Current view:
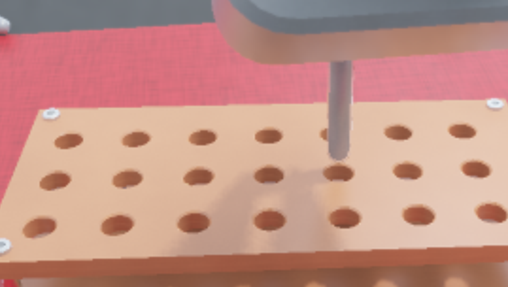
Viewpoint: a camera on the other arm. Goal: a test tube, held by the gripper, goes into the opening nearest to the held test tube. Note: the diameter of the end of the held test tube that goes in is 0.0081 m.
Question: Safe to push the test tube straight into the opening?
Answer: Yes. It's lined up and straight, so slide it straight in.
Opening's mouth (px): (338, 172)
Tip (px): (338, 160)
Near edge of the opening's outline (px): (338, 181)
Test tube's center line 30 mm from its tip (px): (340, 81)
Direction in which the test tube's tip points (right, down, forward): [-0.01, 0.79, 0.62]
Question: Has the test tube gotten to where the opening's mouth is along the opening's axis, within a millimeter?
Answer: No
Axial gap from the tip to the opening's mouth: 5 mm
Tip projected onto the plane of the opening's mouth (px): (337, 172)
